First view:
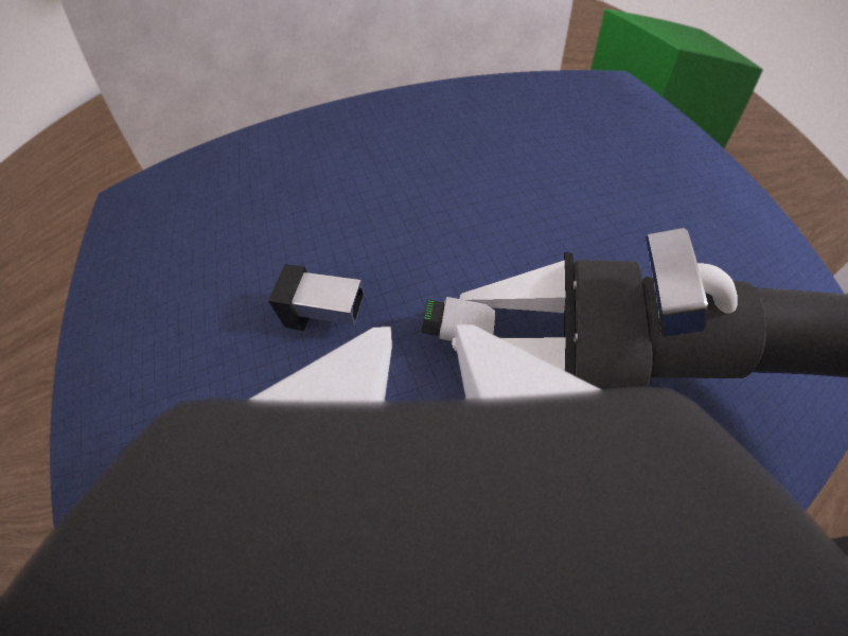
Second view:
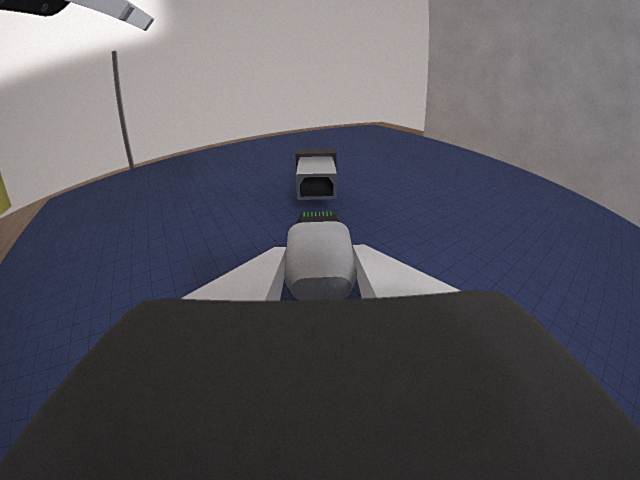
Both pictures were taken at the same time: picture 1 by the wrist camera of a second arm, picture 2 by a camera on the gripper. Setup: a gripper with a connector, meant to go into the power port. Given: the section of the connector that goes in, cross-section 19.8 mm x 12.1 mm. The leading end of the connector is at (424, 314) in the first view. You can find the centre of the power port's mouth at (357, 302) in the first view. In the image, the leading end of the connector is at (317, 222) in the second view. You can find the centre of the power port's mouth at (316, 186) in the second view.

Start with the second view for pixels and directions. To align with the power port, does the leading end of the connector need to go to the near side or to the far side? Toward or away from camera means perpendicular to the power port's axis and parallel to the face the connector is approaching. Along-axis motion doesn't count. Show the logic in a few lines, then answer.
The second view: tip at (317, 222), power port at (316, 186)
The first view: tip at (424, 314), power port at (357, 302)
Let g be the gap along the axis, d the offset away from the second view's camera, and s the offset to the right in the second view
s ≈ 0.0 mm
In the second view it looks 16.5 mm out along the axis: 0.36 g + 0.93 d = 16.5
In the first view it looks 40.7 mm out along the axis: 0.96 g + 0.24 d + 0.14 s = 40.7
Solving: g = 42.0 mm, d = 1.5 mm
Answer: near side

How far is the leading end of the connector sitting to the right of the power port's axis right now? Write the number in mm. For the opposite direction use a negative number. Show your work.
Tip at (317, 222), power port at (316, 186)
Gap along the axis ≈ 42.0 mm
Pushed straight in, it lands at (316, 188)
Its miss has a component of 0.0 px right
Scale that way ≈ 1.68 px/mm
Offset = 0.0 / 1.68 = 0.0 mm
Answer: 0.0

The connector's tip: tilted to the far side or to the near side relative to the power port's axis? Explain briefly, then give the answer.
Tip at (317, 222)
30 mm back along its center line: (320, 267)
If it were straight, that would be at (318, 261)
The difference has a component of 6.0 px to the far side
At about 2.12 px/mm, that's 6.0 / 2.12 = 2.8 mm
Its back end leans asin(2.8 / 30) = 5° that way, so its tip points to the near side
Answer: near side

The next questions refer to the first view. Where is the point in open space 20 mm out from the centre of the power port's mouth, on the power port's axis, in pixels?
(388, 307)

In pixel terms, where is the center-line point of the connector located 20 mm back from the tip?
(457, 320)

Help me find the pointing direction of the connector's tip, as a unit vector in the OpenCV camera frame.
[-0.98, -0.19, 0.02]

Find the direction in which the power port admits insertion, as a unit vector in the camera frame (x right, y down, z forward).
[-0.98, -0.15, 0.11]

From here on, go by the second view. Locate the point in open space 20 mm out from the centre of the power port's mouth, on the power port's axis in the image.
(317, 200)

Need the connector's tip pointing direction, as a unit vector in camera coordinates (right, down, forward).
[-0.04, -0.61, 0.79]

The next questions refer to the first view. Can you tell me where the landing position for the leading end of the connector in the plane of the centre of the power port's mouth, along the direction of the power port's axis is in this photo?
(358, 303)

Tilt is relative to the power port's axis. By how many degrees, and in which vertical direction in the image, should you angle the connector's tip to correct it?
2° down

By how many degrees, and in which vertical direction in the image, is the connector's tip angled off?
2° up
